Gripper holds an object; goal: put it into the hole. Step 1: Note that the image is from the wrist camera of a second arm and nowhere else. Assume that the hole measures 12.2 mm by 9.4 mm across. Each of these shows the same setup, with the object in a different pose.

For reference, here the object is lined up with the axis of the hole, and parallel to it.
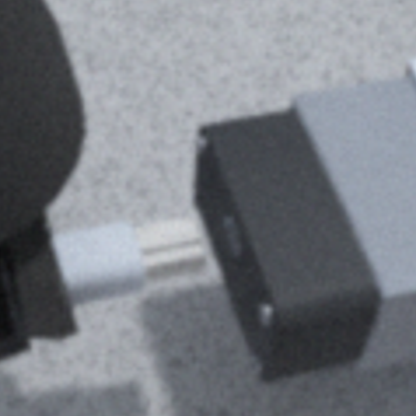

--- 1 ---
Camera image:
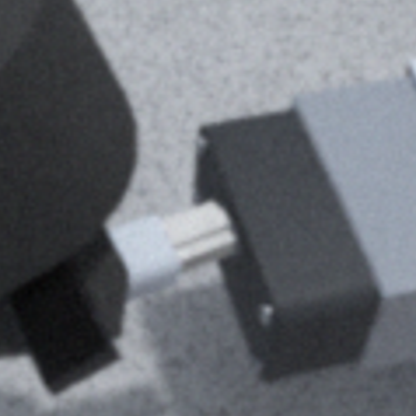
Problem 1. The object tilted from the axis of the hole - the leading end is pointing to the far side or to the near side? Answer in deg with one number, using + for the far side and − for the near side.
+5

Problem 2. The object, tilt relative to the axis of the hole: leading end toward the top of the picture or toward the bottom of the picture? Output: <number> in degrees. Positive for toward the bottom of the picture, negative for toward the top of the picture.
-8

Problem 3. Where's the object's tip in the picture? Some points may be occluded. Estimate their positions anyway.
(223, 227)

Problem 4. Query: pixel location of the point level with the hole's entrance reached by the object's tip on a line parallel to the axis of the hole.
(235, 225)

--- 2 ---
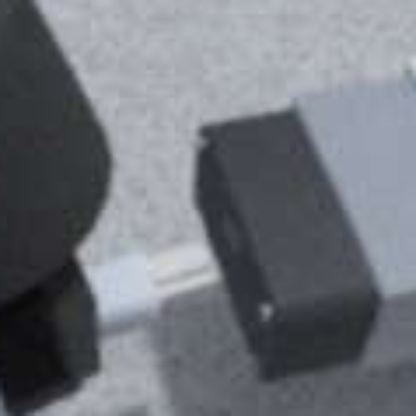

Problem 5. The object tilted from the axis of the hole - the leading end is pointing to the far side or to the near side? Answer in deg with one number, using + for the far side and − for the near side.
+4

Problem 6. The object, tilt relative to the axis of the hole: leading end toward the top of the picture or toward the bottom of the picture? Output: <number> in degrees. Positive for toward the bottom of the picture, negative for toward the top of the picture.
-6

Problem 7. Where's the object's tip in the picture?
(209, 268)

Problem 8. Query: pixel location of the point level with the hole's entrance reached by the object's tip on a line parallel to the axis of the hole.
(241, 261)

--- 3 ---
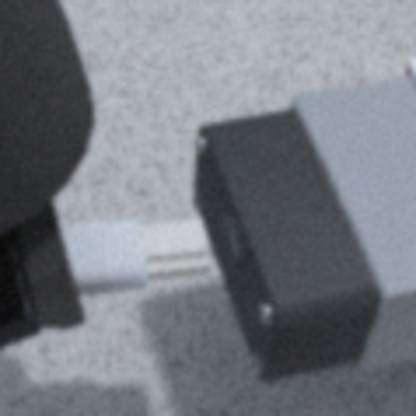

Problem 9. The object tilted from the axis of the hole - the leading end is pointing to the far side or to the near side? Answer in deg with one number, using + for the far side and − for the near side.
-8

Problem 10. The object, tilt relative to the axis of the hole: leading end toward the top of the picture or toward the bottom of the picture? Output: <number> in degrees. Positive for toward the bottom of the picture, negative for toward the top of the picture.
+5

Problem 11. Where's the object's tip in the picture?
(205, 246)

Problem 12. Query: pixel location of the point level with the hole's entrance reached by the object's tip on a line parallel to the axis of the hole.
(234, 240)

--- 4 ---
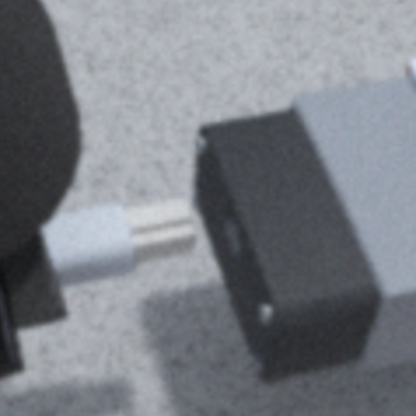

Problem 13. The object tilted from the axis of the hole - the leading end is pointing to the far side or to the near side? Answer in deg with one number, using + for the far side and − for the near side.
0

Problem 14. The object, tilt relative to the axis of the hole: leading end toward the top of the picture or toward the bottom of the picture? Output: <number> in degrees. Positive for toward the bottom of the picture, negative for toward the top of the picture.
0

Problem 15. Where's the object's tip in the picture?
(188, 225)

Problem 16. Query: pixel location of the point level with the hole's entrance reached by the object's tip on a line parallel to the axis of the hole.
(230, 216)

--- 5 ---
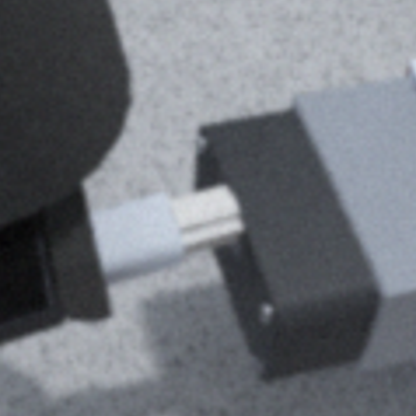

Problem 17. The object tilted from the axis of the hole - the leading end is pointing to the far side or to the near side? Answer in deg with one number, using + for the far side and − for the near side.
+2

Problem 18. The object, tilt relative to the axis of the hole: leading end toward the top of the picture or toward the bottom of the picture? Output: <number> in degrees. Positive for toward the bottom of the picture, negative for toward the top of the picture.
-4

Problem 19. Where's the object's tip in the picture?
(232, 212)

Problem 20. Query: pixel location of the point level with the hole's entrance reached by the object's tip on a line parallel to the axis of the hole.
(235, 212)

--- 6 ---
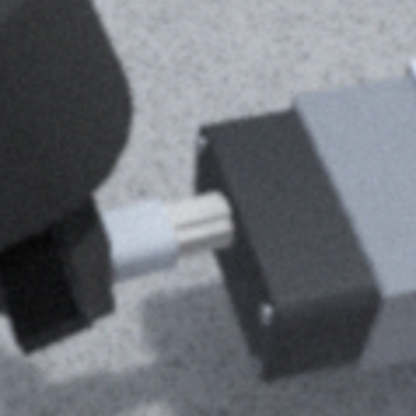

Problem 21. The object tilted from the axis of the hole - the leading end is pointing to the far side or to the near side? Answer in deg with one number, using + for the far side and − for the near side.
+2

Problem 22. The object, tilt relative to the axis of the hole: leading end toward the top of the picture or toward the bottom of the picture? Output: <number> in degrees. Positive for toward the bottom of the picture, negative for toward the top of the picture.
-3

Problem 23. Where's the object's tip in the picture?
(226, 217)

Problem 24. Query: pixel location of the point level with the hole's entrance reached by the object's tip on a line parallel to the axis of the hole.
(227, 217)

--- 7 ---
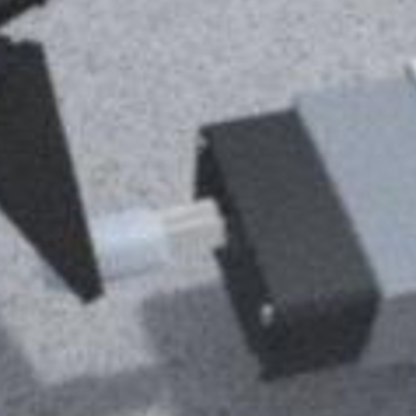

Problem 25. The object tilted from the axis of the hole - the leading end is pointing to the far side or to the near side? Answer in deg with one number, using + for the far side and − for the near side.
+1

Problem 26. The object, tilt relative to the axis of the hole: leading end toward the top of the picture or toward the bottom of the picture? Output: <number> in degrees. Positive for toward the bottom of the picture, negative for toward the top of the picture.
-2

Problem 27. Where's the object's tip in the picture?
(217, 222)

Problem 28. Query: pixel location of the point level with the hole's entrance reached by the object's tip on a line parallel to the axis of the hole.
(228, 220)
